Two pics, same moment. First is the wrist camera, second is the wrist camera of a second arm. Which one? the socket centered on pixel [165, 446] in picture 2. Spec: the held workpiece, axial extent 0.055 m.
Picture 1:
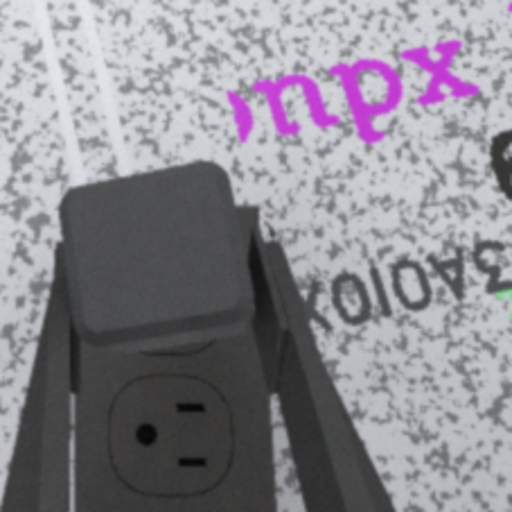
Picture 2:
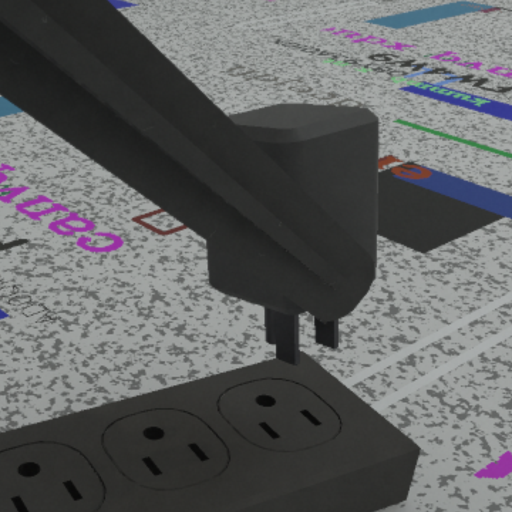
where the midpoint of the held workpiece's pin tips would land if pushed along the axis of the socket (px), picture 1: (171, 297)
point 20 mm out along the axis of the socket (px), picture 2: (169, 378)
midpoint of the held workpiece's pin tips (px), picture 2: (292, 348)
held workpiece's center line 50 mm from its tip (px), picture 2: (286, 137)
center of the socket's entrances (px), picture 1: (170, 434)
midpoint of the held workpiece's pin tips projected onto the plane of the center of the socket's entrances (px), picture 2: (281, 415)
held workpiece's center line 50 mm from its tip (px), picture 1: (154, 254)
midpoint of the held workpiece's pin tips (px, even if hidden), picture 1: (180, 285)

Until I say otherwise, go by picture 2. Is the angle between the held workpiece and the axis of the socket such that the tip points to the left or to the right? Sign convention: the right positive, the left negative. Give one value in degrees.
8.8
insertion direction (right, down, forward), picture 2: [-0.01, 0.82, 0.58]

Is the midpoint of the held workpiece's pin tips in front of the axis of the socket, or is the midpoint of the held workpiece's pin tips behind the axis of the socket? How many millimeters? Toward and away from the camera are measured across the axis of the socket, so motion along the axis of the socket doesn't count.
behind, 18.5 mm

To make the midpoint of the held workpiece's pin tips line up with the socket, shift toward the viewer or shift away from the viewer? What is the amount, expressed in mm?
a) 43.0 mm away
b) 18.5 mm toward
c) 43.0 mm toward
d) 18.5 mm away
b
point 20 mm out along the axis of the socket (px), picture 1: (179, 436)

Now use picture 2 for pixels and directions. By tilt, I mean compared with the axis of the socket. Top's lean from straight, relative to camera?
8.0° away from the camera.

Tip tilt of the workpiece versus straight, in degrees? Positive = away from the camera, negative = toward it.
-8.0°

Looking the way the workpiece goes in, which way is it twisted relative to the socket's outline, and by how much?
Counterclockwise, 8.5°

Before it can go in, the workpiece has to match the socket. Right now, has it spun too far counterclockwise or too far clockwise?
counterclockwise

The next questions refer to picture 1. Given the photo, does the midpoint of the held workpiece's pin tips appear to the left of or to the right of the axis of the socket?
right

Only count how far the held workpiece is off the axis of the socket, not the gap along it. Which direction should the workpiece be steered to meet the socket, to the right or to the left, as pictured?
It should be steered to the left.
